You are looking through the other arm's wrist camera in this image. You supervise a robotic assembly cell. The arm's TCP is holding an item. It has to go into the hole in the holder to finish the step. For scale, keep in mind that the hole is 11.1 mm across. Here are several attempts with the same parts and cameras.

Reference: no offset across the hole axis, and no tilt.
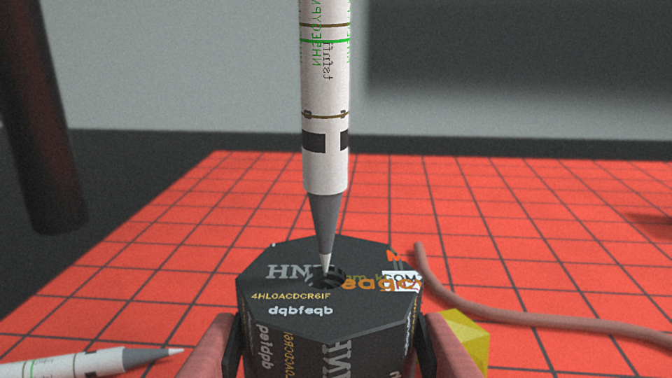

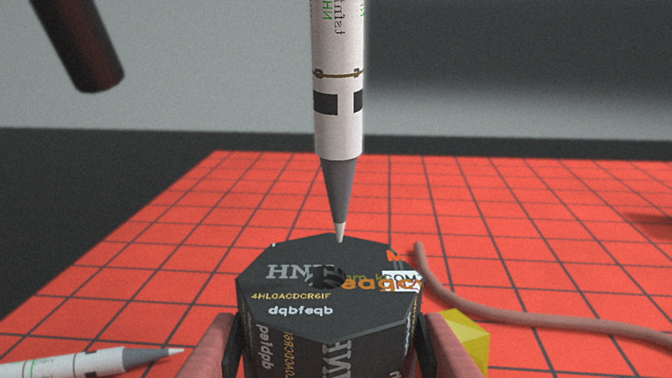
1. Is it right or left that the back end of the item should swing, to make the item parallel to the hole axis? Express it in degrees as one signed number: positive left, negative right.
-1.1

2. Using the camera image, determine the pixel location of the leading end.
x=339, y=241

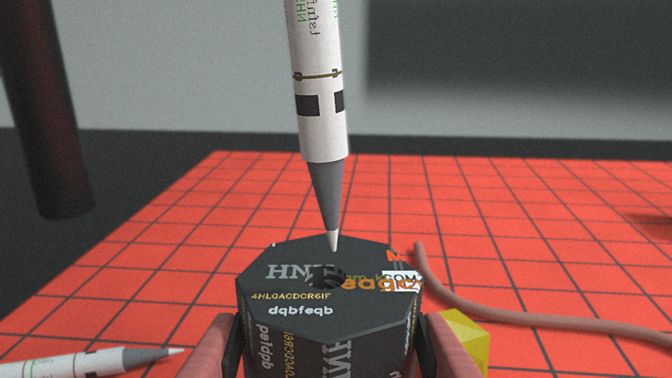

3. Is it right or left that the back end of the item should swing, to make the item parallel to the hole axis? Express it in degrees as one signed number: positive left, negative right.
-5.1

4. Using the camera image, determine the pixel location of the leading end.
x=333, y=250

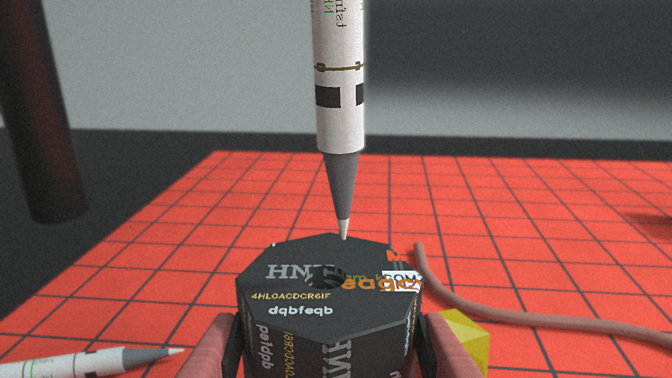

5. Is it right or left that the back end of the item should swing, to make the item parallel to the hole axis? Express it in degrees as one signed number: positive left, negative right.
-2.2

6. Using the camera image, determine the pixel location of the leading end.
x=343, y=238

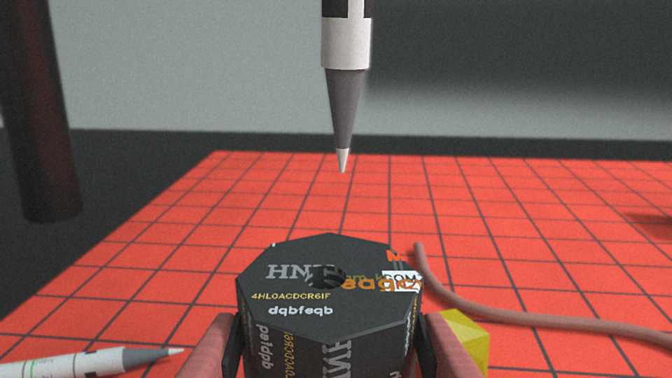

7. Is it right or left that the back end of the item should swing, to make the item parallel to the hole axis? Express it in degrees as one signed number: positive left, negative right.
+1.0

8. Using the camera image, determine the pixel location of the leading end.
x=341, y=171

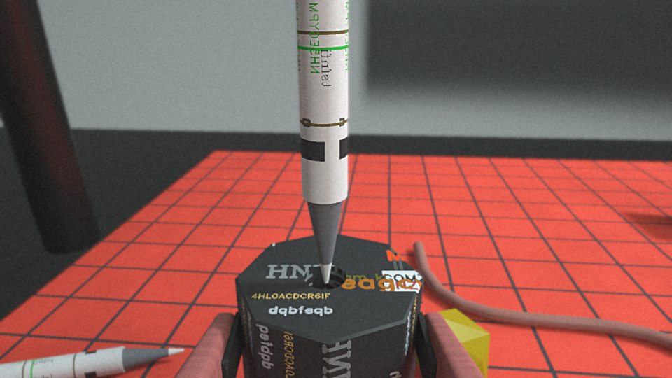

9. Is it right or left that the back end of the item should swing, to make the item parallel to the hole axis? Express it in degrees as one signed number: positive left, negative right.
-0.6

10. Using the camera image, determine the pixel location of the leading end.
x=326, y=282

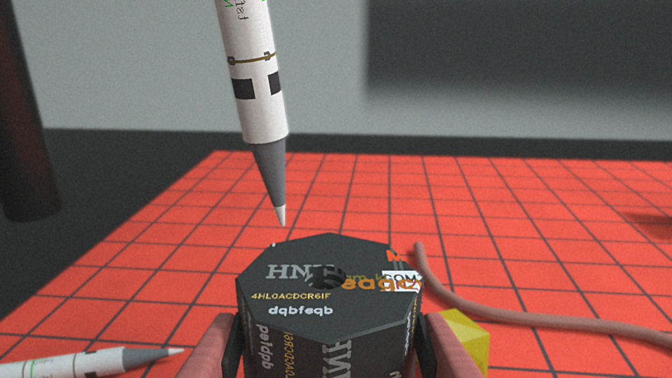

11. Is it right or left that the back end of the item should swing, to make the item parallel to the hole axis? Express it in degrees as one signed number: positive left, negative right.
-7.0

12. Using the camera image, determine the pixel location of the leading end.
x=282, y=225

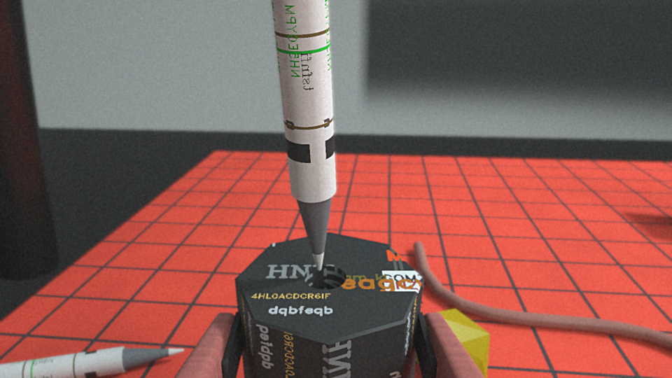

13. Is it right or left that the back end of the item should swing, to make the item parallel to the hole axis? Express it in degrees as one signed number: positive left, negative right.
-2.7

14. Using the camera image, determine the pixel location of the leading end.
x=319, y=269
